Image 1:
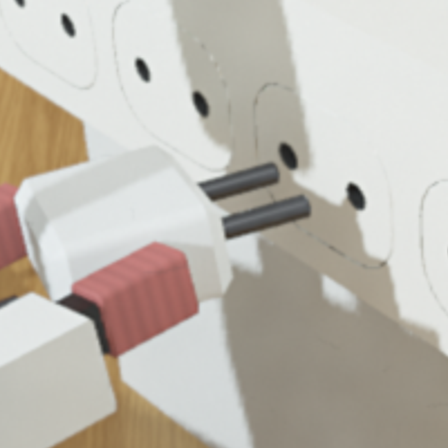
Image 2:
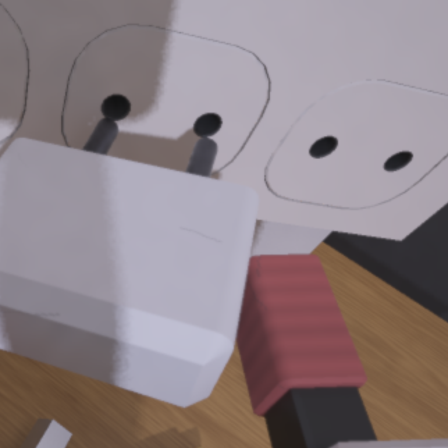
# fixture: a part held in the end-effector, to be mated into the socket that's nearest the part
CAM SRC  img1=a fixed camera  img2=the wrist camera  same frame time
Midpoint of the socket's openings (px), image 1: [321, 176]
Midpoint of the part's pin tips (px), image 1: [292, 188]
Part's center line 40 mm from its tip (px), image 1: [81, 247]
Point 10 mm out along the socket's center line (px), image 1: [279, 198]
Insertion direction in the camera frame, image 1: [0.79, -0.42, 0.46]
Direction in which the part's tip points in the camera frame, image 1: [0.95, -0.27, 0.17]
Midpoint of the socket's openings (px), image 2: [162, 116]
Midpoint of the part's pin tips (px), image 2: [156, 136]
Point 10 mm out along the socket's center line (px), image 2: [169, 149]
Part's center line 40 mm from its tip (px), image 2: [84, 300]
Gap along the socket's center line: 5.6 mm
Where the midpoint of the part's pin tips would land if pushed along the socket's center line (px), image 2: [153, 118]
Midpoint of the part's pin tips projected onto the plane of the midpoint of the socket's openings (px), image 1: [315, 175]

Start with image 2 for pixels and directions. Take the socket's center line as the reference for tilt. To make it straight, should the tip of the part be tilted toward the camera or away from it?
The tip should be tilted 8° toward the camera.

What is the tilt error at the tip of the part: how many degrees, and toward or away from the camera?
8° away from the camera

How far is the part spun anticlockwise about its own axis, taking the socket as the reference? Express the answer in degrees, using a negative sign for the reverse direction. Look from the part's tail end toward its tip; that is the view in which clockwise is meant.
+13

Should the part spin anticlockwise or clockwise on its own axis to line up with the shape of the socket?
Clockwise

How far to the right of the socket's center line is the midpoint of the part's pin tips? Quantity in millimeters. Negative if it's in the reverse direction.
-1.8

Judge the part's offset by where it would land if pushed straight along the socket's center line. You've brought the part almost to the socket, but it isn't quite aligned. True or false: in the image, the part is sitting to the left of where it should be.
True
